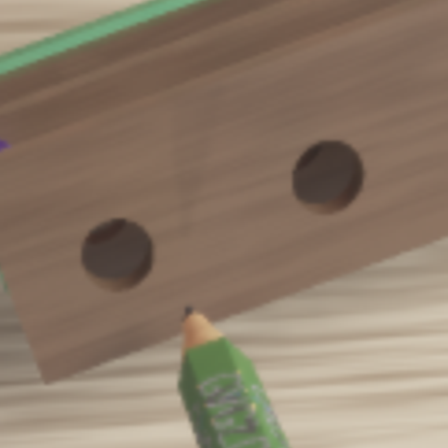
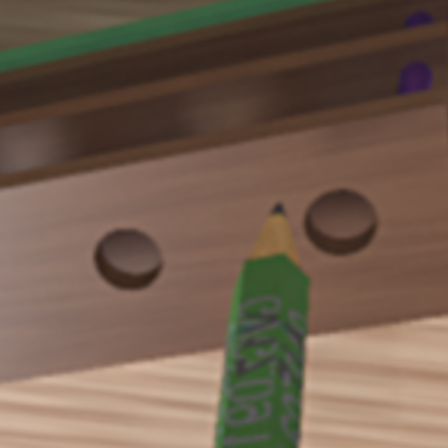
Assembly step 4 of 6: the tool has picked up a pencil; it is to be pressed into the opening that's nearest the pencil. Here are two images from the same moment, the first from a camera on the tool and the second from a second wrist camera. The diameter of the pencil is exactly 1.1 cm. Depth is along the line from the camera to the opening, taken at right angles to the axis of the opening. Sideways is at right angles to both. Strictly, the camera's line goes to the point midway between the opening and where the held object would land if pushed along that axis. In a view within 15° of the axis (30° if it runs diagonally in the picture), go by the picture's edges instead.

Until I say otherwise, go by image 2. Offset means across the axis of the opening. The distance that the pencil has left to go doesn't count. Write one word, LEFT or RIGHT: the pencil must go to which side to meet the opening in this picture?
RIGHT
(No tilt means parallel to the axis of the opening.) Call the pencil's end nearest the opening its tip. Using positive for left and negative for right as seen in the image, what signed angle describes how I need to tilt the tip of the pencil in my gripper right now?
-3°
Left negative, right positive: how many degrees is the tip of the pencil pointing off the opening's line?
-3°
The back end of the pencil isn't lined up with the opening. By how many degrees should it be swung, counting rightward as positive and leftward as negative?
-3°
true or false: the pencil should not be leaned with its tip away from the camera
true
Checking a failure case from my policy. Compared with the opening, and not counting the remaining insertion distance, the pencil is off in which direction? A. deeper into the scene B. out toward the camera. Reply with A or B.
B
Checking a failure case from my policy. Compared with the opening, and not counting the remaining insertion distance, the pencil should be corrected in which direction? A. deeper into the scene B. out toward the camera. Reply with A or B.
A
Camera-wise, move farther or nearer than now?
Farther
